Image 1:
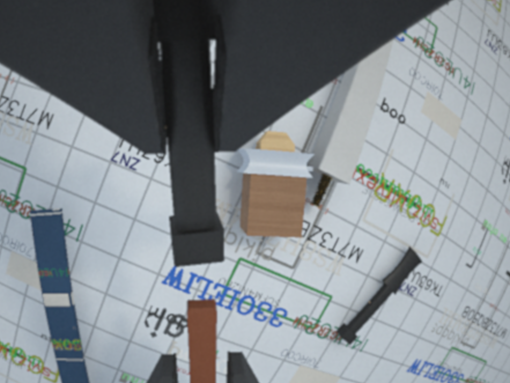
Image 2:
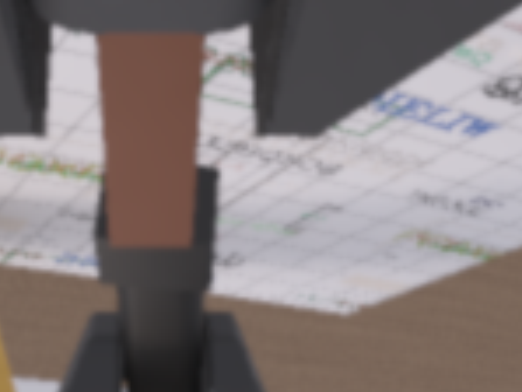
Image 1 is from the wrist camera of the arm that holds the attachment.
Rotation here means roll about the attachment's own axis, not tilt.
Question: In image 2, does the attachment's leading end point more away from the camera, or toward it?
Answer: Toward

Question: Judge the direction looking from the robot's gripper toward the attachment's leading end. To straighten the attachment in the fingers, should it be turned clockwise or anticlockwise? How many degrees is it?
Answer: Clockwise, 6 deg
